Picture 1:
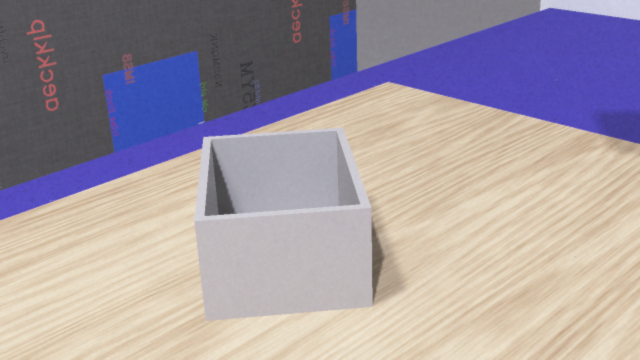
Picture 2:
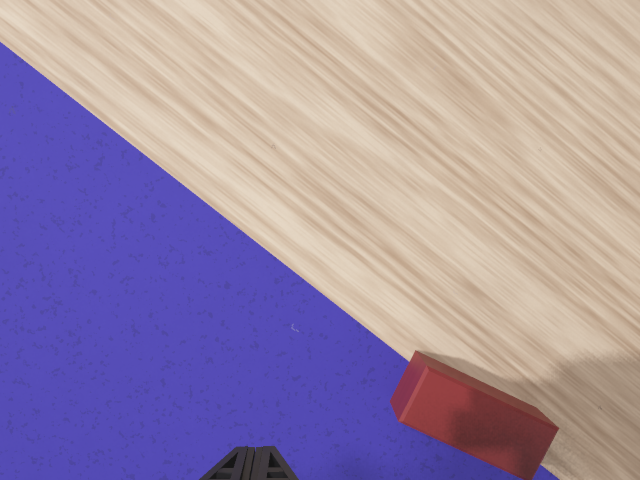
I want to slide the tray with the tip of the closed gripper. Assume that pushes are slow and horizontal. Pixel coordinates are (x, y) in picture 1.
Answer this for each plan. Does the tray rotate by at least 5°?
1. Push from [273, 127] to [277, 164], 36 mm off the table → No.
